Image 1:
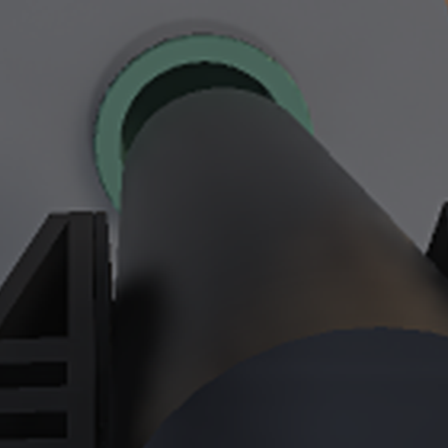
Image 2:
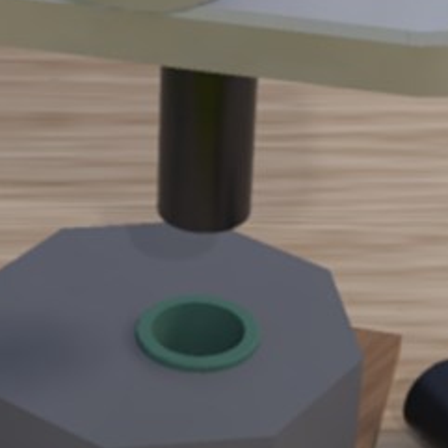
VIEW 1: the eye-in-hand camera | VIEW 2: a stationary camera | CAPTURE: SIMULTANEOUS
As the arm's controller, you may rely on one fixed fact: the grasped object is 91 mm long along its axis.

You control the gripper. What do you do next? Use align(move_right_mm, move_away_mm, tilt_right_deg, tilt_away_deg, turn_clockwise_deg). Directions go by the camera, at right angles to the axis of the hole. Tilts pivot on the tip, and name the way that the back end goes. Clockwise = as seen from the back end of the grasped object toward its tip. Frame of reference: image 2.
align(-0.2, -0.2, 0, 0, 0)
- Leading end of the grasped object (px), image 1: (222, 188)
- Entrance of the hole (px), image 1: (204, 145)
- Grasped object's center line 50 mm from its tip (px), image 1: (269, 314)
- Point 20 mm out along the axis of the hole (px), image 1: (213, 169)
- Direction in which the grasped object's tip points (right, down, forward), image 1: [0.02, -0.35, 0.94]
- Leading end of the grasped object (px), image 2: (203, 208)
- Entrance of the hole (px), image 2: (198, 329)
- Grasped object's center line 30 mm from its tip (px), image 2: (208, 95)
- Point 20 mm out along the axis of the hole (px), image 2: (201, 259)
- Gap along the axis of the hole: 34.3 mm
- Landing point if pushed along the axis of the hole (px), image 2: (198, 328)
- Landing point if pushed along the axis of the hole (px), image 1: (205, 143)

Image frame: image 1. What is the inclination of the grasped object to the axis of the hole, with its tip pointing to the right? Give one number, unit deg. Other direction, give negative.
0
